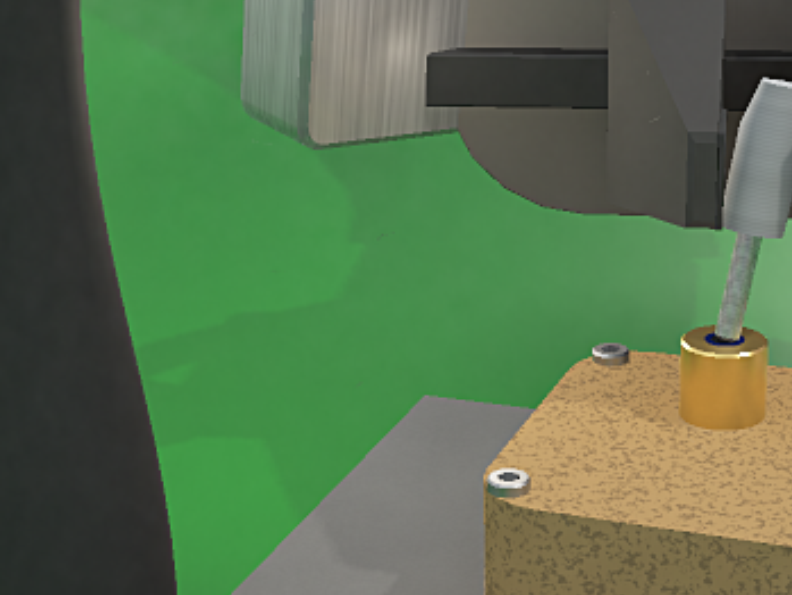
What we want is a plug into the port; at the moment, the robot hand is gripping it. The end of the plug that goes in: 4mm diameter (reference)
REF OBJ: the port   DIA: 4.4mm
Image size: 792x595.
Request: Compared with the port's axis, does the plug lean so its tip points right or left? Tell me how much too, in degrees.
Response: 10 deg left
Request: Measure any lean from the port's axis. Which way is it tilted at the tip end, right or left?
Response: left
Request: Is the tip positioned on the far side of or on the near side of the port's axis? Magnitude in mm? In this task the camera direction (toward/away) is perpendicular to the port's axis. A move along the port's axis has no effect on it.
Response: 1 mm to the near side
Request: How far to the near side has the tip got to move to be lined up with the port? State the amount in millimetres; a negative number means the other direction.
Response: -1
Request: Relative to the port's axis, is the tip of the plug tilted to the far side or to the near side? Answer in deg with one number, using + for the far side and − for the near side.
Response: -7
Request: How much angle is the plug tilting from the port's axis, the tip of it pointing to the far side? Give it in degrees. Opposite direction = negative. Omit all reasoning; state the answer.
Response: -7
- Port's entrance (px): x=724, y=339
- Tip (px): x=726, y=338
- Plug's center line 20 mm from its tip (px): x=753, y=217
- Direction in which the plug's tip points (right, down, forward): [-0.17, 0.94, 0.29]
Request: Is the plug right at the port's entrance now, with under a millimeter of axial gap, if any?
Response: Yes
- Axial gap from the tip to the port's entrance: 0 mm
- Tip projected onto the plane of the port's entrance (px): x=726, y=341
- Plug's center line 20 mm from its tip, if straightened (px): x=730, y=218
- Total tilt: 12 deg
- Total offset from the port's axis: 1 mm
